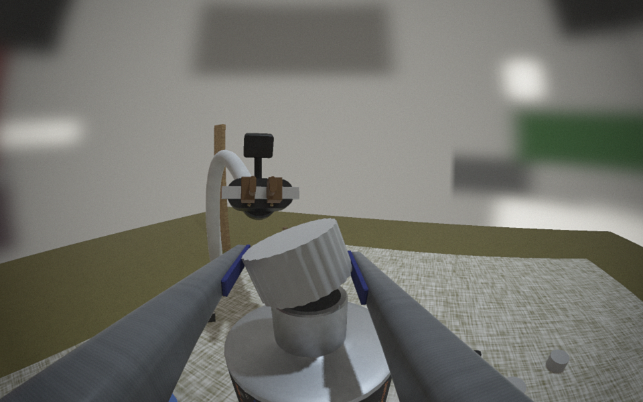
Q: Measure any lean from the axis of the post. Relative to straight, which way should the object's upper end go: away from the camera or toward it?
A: Its upper end should go toward the camera.
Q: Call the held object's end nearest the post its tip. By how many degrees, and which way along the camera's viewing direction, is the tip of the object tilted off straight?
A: 3° toward the camera
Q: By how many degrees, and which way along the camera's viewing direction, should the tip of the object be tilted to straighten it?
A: 3° away from the camera
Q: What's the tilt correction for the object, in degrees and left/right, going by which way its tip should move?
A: 20° left
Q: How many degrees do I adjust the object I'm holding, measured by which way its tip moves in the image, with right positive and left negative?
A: -20°
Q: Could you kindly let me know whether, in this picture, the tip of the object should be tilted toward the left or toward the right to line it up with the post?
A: The tip should be tilted toward the left.
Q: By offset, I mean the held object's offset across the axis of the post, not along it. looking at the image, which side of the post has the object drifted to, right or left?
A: left
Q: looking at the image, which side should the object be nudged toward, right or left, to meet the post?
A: right
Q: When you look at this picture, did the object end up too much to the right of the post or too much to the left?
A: left
